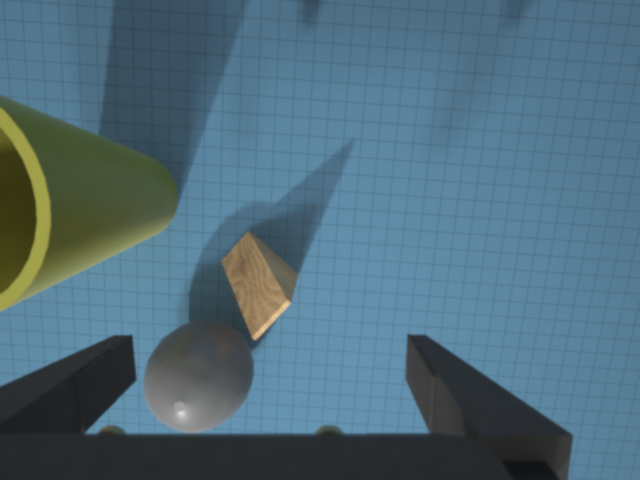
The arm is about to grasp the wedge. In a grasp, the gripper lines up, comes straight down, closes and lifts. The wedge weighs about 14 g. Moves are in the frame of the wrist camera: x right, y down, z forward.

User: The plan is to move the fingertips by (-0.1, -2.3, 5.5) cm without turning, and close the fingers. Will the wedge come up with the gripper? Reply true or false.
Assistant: false

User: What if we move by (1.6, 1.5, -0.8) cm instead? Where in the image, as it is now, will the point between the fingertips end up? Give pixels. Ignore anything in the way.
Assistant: (321, 422)

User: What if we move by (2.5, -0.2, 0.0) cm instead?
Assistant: (350, 351)

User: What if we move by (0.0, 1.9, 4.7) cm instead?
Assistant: (285, 361)

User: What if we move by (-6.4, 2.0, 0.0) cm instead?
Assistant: (63, 420)
